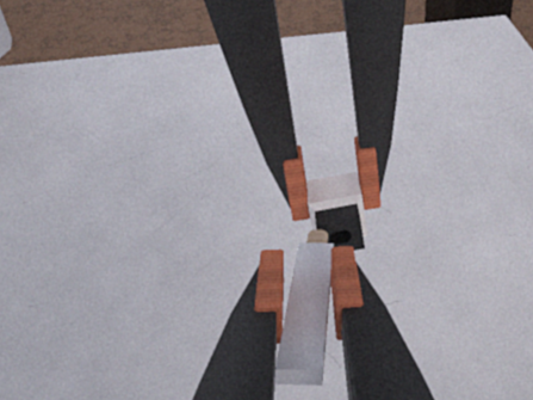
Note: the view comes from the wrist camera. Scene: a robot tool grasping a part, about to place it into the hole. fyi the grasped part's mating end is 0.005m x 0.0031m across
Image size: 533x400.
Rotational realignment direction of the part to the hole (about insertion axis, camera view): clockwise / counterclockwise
counterclockwise
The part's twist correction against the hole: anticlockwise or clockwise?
The twist correction is anticlockwise.
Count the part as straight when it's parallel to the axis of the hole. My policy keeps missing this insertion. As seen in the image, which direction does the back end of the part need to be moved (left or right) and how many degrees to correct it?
Right, 7 degrees
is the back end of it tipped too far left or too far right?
left
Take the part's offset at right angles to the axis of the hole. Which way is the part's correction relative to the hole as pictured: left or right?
Right
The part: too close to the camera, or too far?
Too close
